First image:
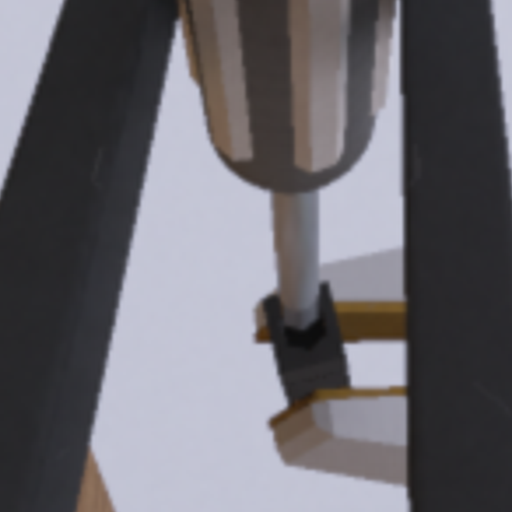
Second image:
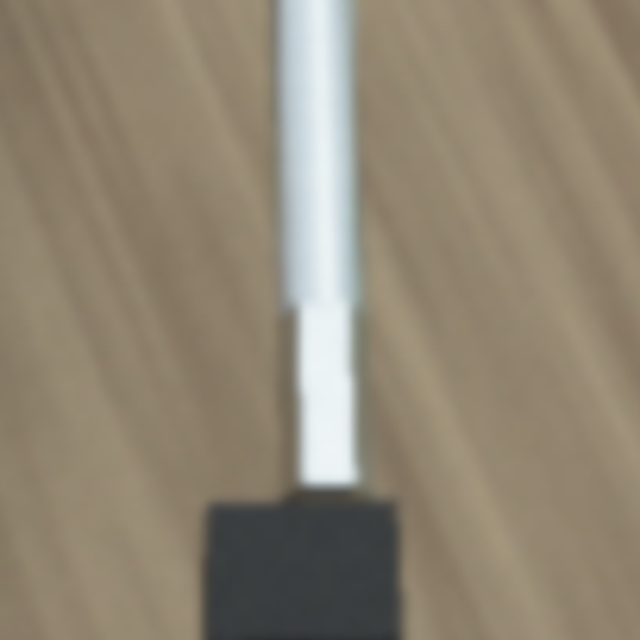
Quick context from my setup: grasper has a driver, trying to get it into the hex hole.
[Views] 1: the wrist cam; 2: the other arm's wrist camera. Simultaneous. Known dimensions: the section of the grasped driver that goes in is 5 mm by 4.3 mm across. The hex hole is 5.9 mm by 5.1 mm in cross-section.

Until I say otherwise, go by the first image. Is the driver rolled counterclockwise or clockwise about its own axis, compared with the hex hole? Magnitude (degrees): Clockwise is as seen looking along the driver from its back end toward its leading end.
1° clockwise

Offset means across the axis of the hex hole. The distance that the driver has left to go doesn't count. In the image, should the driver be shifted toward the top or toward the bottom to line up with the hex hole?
Toward the bottom

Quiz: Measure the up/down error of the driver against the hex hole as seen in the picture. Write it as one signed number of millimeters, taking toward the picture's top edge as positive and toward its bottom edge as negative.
+1 mm

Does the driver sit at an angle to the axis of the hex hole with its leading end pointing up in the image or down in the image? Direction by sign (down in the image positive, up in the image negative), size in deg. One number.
+1

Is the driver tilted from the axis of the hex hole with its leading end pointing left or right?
Left
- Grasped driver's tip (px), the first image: [299, 311]
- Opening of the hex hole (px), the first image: [303, 326]
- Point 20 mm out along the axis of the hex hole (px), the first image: [292, 283]
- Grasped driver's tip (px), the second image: [327, 503]
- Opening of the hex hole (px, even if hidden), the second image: [298, 535]
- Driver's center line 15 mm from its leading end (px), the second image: [319, 229]
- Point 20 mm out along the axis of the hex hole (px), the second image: [289, 178]
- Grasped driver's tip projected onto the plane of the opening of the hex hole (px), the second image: [328, 534]
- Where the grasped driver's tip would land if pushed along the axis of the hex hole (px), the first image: [300, 314]
